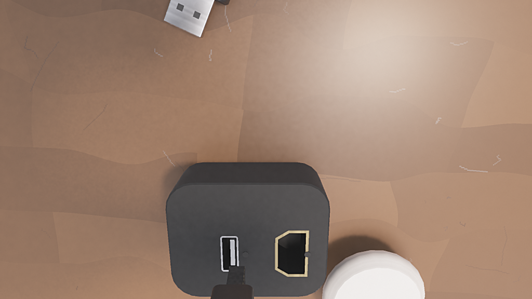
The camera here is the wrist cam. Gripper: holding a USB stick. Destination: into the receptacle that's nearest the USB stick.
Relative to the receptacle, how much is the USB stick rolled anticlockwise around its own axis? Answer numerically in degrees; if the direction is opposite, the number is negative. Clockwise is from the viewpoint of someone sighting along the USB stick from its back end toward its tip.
0

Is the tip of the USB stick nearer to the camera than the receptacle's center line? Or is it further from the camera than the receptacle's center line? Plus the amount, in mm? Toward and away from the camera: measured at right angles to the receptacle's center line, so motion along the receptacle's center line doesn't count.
0 mm

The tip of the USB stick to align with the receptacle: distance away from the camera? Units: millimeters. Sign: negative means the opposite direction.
0

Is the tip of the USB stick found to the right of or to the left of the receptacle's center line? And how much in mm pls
Right, 4 mm

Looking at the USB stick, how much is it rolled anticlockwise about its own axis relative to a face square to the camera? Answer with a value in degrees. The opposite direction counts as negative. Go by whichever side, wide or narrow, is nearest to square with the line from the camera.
7
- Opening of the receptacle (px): [229, 254]
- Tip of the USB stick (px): [237, 283]
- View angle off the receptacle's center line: 34°
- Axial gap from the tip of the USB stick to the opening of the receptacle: 13 mm
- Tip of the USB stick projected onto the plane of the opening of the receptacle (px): [240, 256]
